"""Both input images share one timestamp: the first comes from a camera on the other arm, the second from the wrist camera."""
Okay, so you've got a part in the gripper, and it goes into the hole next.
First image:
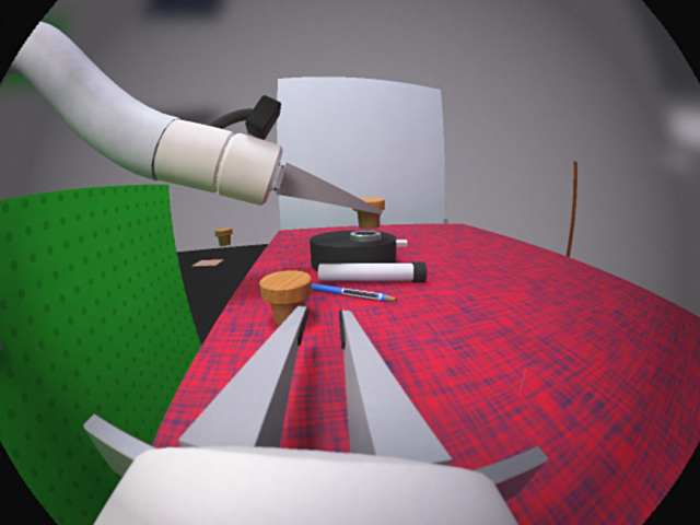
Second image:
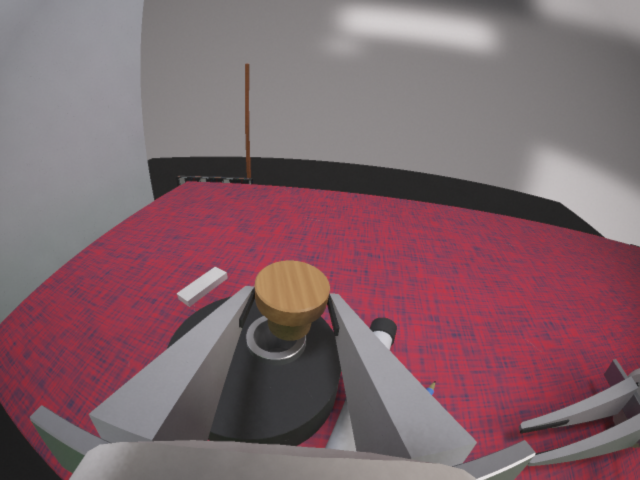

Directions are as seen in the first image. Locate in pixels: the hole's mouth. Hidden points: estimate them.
(365, 233)
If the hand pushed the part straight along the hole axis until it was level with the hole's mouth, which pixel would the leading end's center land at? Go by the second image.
(289, 333)
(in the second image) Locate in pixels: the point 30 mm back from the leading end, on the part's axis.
(291, 290)
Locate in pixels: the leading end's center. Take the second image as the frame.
(289, 323)
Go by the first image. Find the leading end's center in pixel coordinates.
(369, 226)
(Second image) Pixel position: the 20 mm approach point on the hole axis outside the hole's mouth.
(273, 314)
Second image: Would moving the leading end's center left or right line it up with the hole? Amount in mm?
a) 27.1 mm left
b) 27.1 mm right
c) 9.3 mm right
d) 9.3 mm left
d
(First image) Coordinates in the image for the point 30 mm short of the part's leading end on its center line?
(368, 203)
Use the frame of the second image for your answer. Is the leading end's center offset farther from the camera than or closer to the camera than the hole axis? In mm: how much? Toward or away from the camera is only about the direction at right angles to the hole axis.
Farther, 0.3 mm
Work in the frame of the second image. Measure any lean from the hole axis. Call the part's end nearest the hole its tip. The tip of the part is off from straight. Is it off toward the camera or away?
away
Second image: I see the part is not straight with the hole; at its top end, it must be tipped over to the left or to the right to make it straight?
It must be tipped to the left.
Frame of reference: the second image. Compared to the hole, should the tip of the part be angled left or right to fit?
Right.
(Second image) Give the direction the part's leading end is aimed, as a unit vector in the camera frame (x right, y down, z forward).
[-0.13, 0.83, 0.54]
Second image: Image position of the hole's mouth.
(275, 334)
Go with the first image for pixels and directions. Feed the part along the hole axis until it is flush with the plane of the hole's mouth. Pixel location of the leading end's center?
(369, 234)
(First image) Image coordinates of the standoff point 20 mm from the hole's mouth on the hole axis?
(365, 218)
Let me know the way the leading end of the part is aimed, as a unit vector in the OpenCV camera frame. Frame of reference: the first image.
[0.05, 0.92, 0.38]
